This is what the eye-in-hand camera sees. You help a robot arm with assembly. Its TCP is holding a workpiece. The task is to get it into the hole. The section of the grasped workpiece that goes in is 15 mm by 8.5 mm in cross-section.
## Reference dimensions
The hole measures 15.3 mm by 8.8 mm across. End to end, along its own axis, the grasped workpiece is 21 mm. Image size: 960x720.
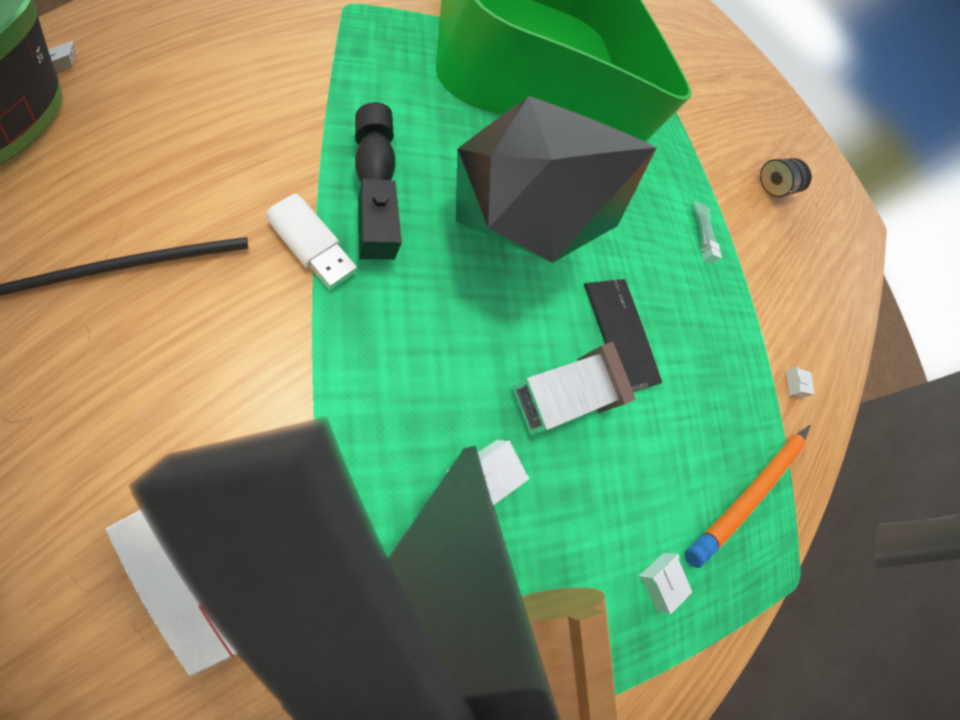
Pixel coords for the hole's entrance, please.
(528, 407)

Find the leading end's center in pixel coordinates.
(513, 459)

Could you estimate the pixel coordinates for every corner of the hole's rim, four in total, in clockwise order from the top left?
(515, 390), (526, 384), (542, 425), (530, 429)

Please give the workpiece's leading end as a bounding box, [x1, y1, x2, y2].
[497, 439, 529, 478]

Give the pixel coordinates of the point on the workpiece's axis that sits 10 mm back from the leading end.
(490, 475)

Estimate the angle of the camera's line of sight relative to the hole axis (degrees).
60°

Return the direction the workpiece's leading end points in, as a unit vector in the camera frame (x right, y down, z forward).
[0.78, -0.44, 0.44]

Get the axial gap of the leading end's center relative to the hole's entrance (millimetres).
12.9 mm

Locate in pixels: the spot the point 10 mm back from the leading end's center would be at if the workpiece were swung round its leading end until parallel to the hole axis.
(487, 469)

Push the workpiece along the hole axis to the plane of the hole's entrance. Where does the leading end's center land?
(543, 446)

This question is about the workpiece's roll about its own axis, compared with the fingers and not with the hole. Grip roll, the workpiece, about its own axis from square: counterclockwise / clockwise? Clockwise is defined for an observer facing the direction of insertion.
Counterclockwise

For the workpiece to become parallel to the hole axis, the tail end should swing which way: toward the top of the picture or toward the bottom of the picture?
Up

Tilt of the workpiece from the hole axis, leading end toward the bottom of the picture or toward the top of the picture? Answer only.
Up

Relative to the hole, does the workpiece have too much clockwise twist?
Yes.

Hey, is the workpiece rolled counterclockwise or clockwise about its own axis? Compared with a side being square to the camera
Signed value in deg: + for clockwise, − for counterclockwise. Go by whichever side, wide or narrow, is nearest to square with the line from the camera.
21
